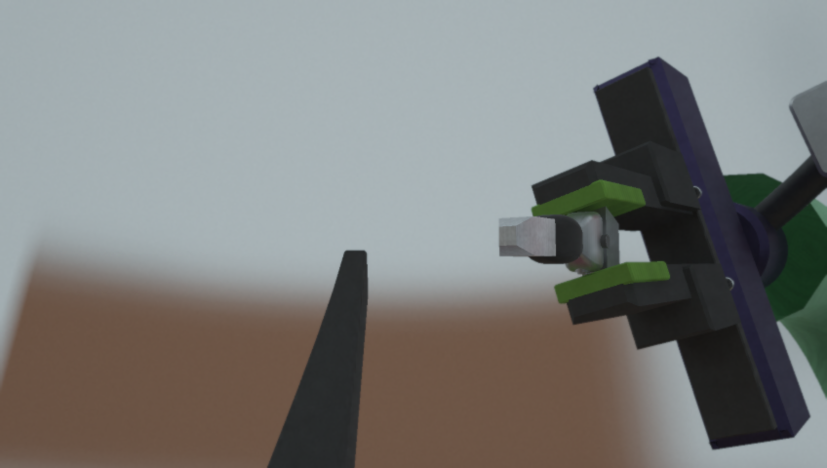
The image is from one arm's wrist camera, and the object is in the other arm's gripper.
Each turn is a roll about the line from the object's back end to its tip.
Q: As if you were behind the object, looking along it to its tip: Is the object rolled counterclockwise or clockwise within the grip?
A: Counterclockwise
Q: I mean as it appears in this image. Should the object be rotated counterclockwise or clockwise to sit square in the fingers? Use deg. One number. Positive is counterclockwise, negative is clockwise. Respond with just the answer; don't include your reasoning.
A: 16.4
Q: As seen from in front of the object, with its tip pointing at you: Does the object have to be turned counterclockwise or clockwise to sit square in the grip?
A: Counterclockwise
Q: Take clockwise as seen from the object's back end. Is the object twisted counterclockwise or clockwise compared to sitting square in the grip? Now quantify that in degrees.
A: Counterclockwise, 16.4°
